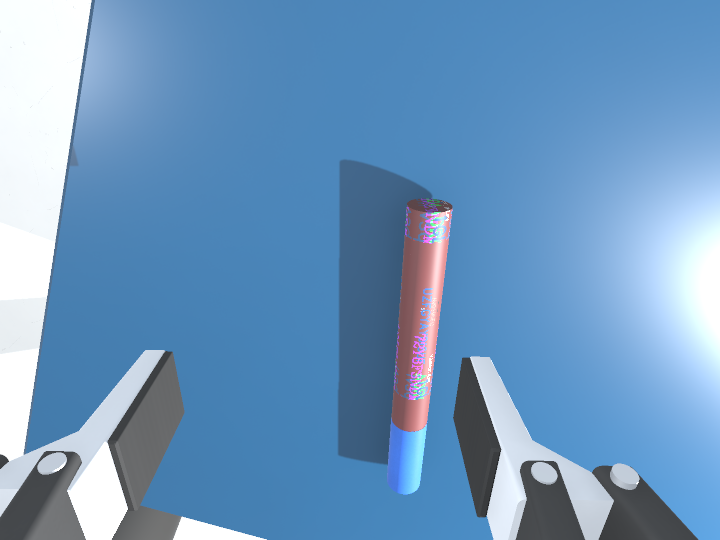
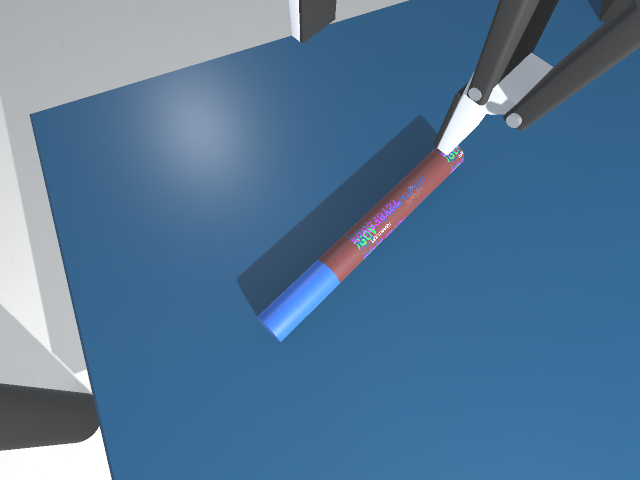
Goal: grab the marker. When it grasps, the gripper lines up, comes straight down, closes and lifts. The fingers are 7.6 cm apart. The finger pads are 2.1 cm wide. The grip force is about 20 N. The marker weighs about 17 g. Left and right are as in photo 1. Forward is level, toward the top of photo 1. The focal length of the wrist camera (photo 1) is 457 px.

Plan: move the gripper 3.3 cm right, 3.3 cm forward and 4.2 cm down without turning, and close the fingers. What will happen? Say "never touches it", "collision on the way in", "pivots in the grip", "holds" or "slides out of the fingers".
never touches it
